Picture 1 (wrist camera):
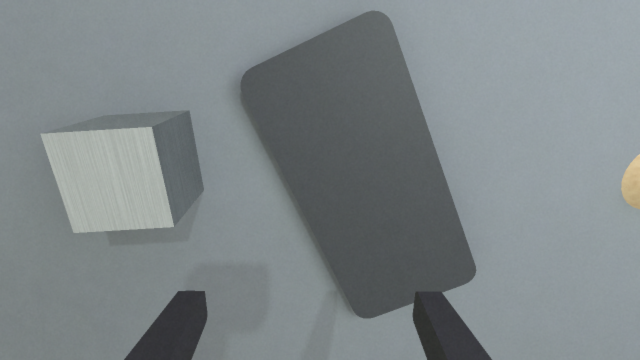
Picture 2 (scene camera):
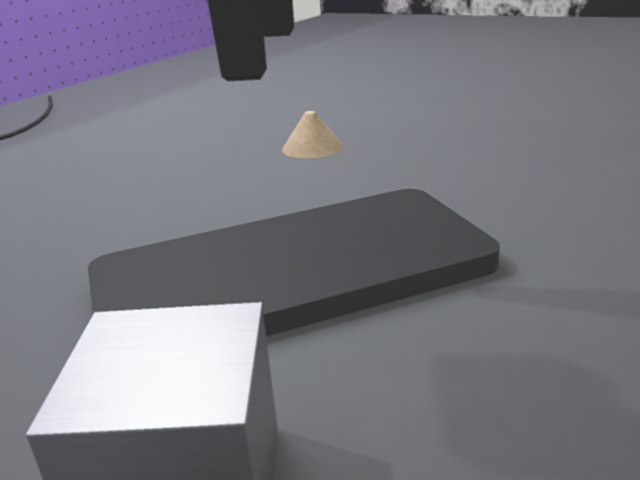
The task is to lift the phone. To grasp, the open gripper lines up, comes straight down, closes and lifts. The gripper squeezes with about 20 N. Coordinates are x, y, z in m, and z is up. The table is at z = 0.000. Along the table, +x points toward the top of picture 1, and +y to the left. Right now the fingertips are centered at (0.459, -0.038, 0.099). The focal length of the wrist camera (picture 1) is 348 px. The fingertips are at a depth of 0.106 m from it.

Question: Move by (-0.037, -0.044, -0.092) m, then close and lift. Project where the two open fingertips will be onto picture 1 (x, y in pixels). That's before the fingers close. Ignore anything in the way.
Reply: (334, 249) and (440, 249)

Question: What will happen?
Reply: A finger hits the phone on the way in.
